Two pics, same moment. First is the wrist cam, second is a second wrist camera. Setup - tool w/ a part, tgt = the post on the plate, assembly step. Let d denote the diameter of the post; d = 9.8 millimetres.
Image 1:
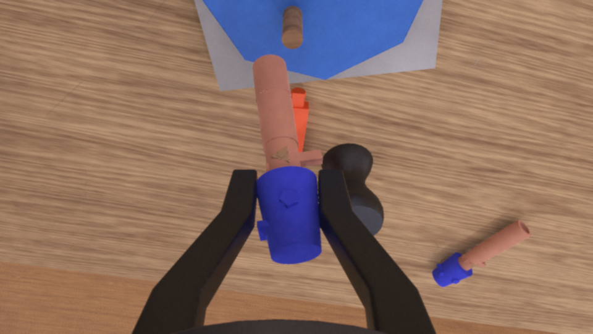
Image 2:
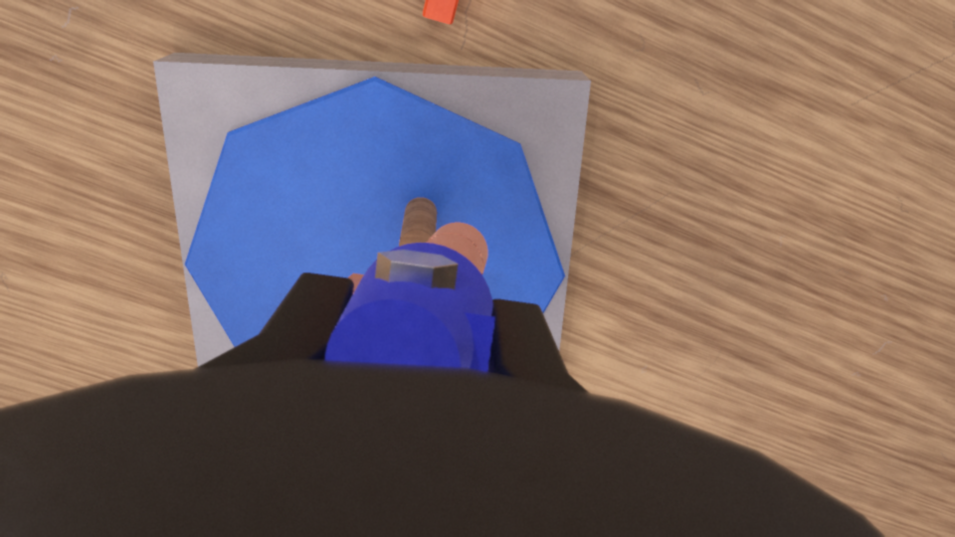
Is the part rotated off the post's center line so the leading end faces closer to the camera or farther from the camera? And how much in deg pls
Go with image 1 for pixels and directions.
Closer, 13 degrees

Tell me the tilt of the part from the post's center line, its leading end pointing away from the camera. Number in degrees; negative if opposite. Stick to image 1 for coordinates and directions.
-13
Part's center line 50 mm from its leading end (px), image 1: [282, 158]
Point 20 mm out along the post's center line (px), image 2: [412, 279]

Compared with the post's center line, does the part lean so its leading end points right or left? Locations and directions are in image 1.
Left
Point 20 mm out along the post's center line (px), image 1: [291, 61]
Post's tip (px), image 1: [292, 39]
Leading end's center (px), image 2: [457, 252]
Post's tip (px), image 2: [416, 246]

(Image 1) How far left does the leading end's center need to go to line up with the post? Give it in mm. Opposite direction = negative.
-9.7

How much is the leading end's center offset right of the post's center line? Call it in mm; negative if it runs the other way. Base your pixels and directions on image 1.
-9.7
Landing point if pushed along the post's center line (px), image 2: [457, 230]
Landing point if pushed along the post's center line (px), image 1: [270, 52]
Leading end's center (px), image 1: [269, 67]
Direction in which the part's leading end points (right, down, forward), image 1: [-0.14, -0.83, 0.55]

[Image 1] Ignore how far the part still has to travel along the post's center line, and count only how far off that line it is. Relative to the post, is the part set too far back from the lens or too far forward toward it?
Too far back from the lens, 7.1 mm.

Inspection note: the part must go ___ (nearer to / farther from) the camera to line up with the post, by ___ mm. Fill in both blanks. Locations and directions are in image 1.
Nearer to, 7.1 mm

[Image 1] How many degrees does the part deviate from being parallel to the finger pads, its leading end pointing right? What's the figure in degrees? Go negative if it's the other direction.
-8
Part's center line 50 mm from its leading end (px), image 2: [432, 296]
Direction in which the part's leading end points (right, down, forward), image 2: [0.06, -0.18, 0.98]
